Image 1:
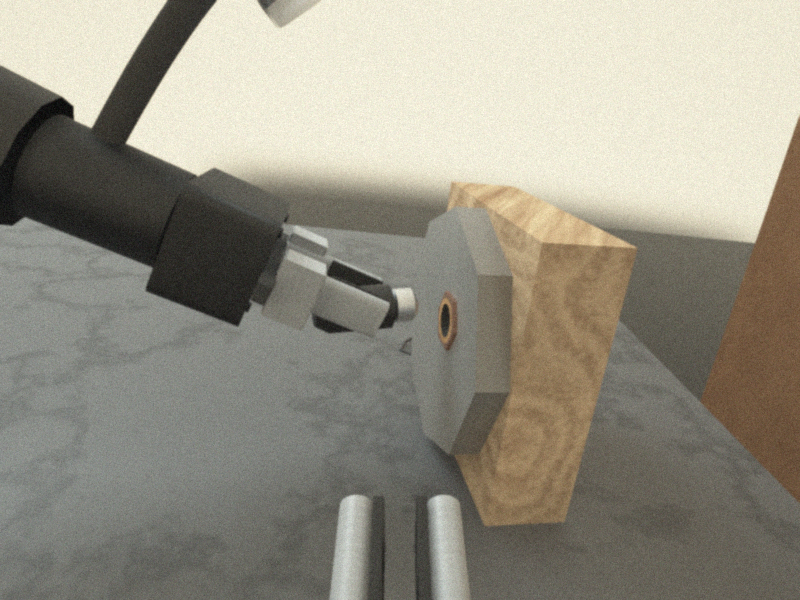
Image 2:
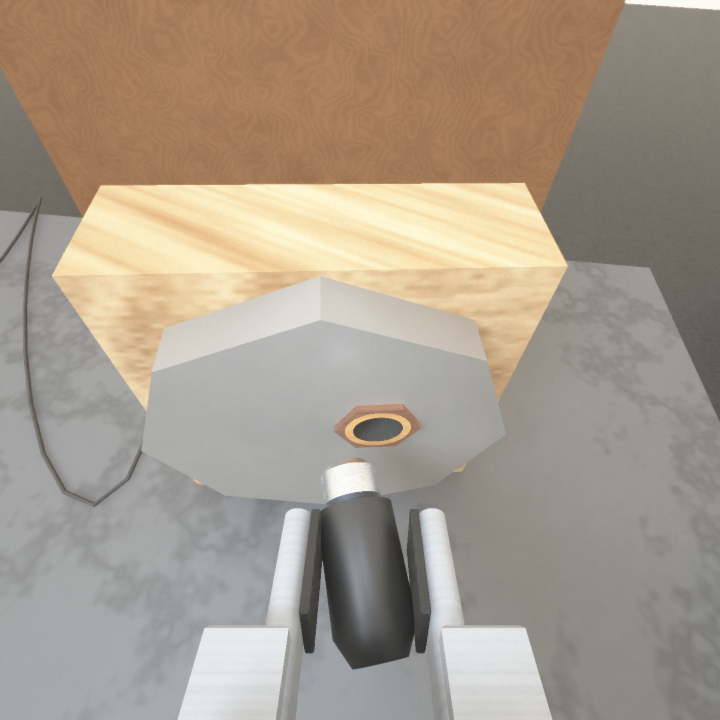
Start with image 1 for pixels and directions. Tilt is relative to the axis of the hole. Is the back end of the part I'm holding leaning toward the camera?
Yes.
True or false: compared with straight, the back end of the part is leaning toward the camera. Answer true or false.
true
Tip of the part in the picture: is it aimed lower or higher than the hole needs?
higher
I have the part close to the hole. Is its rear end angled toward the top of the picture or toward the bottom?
Bottom
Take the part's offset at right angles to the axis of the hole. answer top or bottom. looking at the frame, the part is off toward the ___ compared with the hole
top
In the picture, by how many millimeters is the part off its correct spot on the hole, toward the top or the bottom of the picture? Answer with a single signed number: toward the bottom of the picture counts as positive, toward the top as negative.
-7.9 mm
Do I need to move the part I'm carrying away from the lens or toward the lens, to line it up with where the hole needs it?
I need to move it toward the lens.
